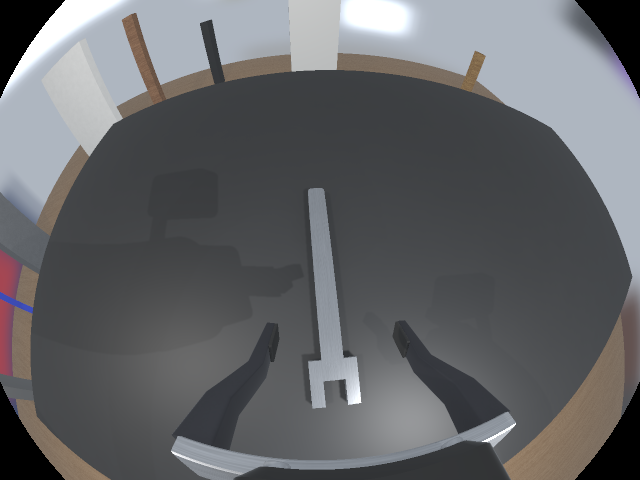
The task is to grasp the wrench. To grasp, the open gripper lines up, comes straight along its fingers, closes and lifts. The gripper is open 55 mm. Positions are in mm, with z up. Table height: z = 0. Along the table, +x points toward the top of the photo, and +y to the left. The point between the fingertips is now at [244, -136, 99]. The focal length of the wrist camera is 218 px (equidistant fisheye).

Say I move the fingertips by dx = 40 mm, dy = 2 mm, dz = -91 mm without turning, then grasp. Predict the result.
It's held firmly, and lifts cleanly.

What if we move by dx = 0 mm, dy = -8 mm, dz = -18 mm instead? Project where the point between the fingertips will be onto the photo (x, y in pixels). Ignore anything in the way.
[348, 333]

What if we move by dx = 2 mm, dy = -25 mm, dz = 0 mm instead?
[388, 325]
